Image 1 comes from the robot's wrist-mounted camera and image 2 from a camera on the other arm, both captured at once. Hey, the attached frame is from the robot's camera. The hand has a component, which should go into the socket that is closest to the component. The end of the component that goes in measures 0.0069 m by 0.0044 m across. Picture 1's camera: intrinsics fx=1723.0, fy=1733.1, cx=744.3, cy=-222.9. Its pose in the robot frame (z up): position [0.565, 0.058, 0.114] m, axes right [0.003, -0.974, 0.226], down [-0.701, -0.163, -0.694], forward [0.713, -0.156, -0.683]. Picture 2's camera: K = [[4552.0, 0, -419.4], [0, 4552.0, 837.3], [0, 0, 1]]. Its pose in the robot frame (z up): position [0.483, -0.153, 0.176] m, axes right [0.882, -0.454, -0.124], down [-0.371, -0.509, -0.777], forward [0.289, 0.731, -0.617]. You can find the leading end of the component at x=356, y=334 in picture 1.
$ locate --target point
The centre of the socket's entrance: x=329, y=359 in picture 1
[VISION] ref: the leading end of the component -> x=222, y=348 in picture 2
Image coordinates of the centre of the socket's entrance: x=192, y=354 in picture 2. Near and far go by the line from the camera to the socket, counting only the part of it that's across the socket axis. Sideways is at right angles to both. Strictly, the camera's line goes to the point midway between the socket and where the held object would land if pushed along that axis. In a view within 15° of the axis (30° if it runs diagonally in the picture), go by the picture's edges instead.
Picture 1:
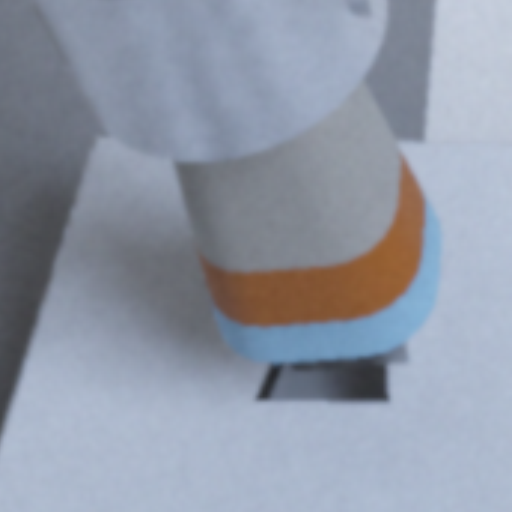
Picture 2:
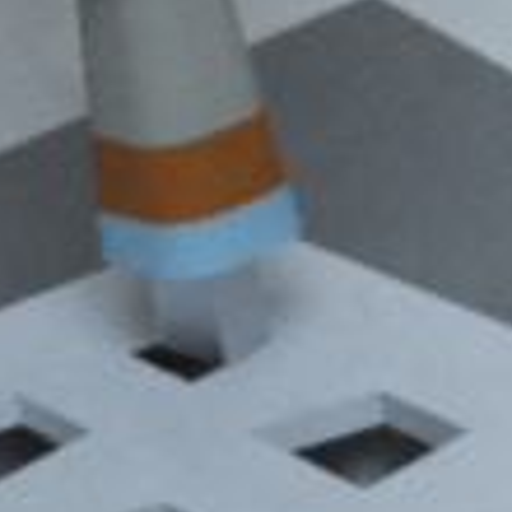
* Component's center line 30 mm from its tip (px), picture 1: x=233, y=30
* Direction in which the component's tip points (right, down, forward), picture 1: [0.04, 0.71, 0.70]
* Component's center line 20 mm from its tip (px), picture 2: x=163, y=53
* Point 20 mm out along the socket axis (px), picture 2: x=143, y=63
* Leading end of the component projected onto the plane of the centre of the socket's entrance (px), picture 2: x=223, y=352
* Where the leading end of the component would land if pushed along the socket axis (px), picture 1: x=357, y=336
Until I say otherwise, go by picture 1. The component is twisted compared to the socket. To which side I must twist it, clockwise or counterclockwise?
Clockwise
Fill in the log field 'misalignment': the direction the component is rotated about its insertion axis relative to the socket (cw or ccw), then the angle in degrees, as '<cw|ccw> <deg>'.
ccw 4
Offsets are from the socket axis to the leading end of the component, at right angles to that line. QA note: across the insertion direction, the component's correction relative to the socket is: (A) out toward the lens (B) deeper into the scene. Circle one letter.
A
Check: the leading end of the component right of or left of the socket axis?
Right
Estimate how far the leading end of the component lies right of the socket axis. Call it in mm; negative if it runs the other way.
1.9
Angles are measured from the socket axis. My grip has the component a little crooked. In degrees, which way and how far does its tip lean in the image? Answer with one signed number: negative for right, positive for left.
-3°
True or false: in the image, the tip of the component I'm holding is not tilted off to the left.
True
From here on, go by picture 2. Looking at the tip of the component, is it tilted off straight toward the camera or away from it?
Toward
